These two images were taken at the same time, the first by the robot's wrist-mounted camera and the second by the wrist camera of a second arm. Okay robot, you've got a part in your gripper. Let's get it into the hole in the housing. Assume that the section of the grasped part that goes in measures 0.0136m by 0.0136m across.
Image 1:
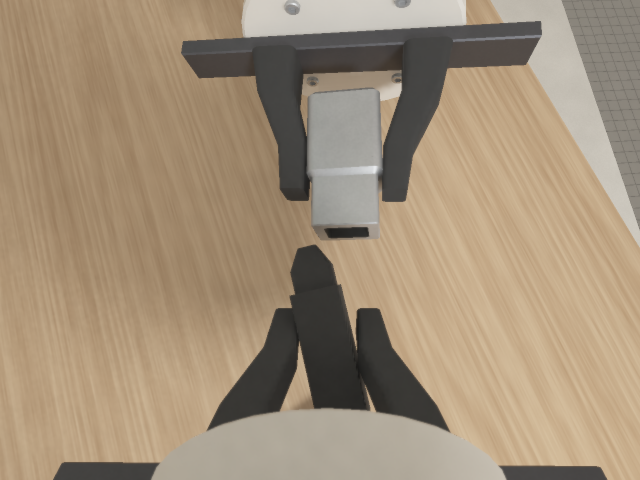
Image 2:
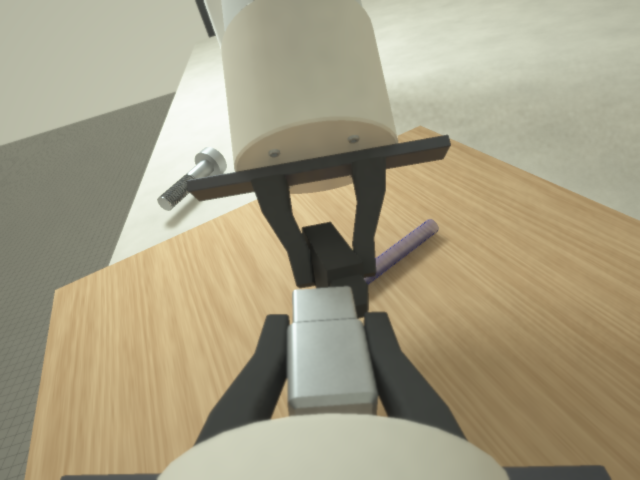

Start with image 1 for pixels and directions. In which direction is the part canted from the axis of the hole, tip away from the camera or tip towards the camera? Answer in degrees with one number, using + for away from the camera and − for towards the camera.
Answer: -6

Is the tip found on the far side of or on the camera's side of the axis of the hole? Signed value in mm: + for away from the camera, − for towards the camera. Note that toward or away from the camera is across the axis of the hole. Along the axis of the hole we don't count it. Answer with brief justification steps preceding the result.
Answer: Image 1: tip at (307, 247), hole at (347, 232)
Image 2: tip at (359, 311), hole at (322, 309)
Let g be the gap along the axis, d the offset away from image 1's camera, and s the offset to the right in image 1
s ≈ -13.3 mm
In image 1 it looks 4.6 mm out along the axis: 0.97 g + 0.24 d + 0.01 s = 4.6
In image 2 it looks -2.4 mm out along the axis: 0.69 g - 0.72 d - 0.06 s = -2.4
Solving: g = 3.1 mm, d = 7.4 mm
So: 7.4

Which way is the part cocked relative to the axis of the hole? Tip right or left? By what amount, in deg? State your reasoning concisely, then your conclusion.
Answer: Tip at (307, 247)
50 mm back along its center line: (341, 395)
If it were straight, that would be at (305, 403)
The difference has a component of 35.5 px right
At about 3.14 px/mm, that's 35.5 / 3.14 = 11.3 mm
Its rear end leans asin(11.3 / 50) = 13° that way, so its tip points left
So: Left, 13°
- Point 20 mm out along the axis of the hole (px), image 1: (348, 294)
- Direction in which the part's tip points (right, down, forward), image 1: [-0.23, -0.97, 0.13]
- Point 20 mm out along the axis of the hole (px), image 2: (319, 274)
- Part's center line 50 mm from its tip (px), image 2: (323, 253)
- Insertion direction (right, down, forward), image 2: [0.06, 0.56, -0.83]
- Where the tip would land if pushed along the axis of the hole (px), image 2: (360, 317)
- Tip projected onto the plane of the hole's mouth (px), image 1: (307, 238)
